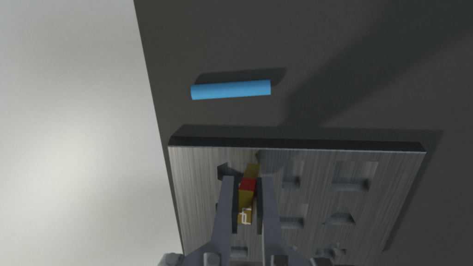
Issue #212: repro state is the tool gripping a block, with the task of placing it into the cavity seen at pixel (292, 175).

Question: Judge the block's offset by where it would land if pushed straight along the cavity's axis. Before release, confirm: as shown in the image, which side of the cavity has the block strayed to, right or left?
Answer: Left

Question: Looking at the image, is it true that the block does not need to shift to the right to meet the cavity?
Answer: No

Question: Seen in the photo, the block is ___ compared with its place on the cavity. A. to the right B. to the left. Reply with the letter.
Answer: B

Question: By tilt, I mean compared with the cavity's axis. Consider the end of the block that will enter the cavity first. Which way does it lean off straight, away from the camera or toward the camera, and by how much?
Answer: Away from the camera, 14°

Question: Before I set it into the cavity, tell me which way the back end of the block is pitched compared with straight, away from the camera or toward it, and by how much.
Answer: Toward the camera by 14°

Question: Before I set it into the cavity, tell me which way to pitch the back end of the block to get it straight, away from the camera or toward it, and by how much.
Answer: Away from the camera by 14°

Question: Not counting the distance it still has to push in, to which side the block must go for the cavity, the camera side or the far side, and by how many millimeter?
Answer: To the far side, 4.9 mm.

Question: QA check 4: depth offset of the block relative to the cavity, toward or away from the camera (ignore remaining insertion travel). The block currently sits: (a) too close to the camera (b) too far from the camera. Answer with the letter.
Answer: a

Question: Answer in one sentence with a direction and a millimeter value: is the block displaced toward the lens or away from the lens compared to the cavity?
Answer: It is displaced 4.9 mm toward the lens.

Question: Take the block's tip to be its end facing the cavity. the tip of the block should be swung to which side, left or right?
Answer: left

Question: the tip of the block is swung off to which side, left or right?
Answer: right
